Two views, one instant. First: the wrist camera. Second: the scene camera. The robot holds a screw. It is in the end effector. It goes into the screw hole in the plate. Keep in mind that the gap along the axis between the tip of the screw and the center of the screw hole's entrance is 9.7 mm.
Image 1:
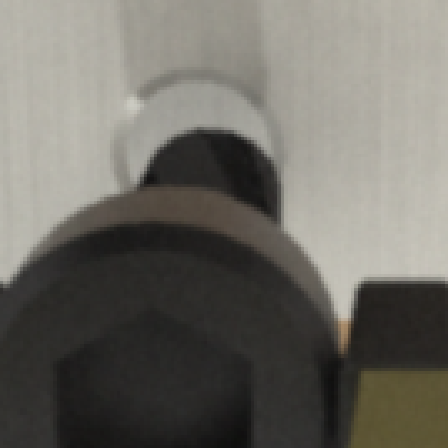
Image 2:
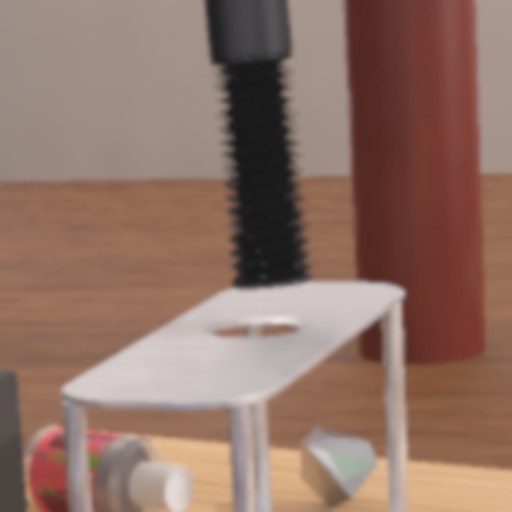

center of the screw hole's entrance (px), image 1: [198, 154]
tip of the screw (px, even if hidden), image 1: [211, 196]
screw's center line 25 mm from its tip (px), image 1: [202, 229]
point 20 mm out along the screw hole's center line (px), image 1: [181, 185]
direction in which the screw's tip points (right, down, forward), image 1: [-0.08, -0.20, 0.98]
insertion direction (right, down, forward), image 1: [-0.02, -0.27, 0.96]
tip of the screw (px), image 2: [272, 284]
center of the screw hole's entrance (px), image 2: [255, 327]
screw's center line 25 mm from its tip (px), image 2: [262, 177]
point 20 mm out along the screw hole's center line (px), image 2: [251, 242]
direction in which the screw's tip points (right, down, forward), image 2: [0.10, 0.97, 0.23]
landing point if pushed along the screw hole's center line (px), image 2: [274, 325]
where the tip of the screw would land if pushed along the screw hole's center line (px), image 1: [217, 181]

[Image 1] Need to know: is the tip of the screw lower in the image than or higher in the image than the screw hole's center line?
lower

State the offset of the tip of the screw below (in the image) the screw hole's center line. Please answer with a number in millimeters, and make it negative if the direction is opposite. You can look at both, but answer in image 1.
3.9

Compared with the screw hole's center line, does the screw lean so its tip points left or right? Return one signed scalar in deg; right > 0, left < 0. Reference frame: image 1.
-3

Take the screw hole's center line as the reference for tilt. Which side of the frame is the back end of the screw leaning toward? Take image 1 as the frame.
Right

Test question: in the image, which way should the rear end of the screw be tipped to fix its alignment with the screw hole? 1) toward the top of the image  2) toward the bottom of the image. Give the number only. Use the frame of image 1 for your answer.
2

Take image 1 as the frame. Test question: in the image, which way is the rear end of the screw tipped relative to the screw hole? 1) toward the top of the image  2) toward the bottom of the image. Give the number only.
1

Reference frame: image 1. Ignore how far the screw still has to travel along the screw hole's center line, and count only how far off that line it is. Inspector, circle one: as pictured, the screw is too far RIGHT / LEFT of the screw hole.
Right

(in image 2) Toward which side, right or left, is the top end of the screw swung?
left
